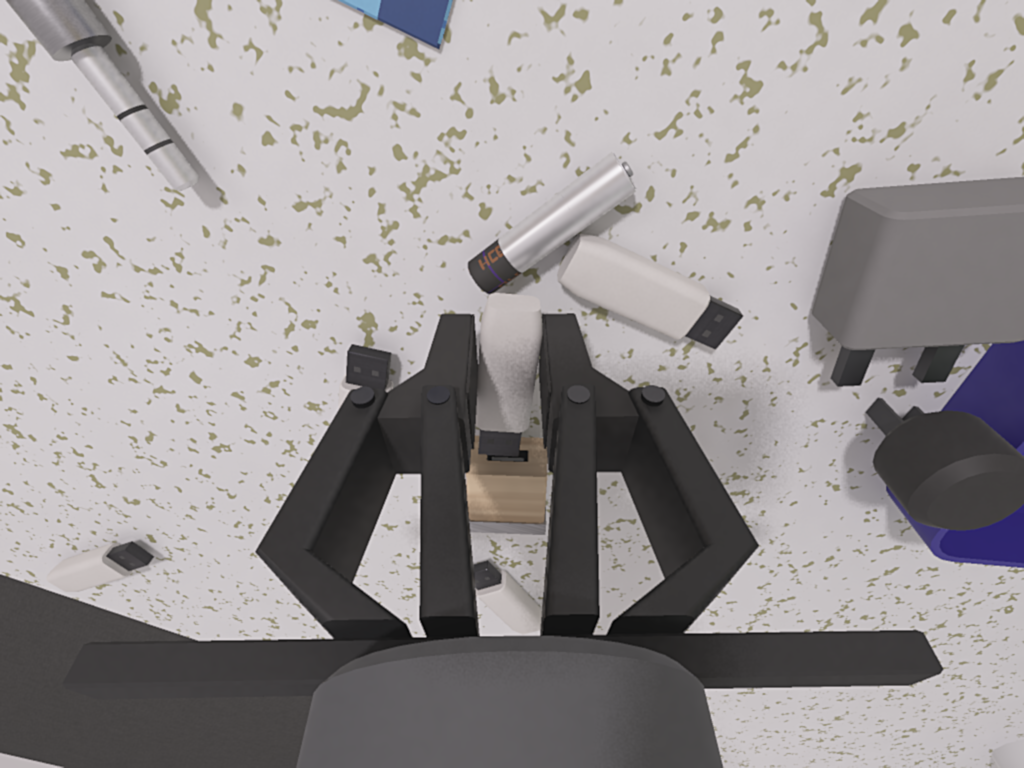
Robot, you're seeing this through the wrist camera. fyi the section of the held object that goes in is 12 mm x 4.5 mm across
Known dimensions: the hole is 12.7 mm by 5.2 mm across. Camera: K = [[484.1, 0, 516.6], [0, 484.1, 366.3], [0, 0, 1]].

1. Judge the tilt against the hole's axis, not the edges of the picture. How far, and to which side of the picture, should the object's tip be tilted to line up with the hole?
5° to the right
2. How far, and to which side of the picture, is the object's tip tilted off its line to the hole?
5° to the left
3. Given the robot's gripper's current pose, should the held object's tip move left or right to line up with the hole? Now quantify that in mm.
2.9 mm right
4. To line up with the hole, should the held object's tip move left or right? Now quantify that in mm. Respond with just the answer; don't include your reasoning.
2.9 mm right
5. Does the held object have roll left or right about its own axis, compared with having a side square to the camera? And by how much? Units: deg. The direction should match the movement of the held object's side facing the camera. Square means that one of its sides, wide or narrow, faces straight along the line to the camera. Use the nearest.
4 degrees right
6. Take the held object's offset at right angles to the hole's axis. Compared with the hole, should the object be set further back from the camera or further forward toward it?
Further back
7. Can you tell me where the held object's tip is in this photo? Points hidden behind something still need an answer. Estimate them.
(498,450)
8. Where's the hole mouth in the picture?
(507,455)
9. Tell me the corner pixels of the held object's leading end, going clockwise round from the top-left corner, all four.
(478,444), (518,446), (518,457), (477,454)
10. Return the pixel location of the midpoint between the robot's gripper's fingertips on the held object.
(508,344)
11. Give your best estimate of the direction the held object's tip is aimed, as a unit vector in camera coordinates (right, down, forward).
[-0.10, 0.82, 0.57]
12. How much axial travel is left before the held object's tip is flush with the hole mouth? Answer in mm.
3.8 mm
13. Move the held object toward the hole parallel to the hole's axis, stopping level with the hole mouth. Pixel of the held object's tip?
(498,459)
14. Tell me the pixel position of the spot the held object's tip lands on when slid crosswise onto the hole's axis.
(507,446)
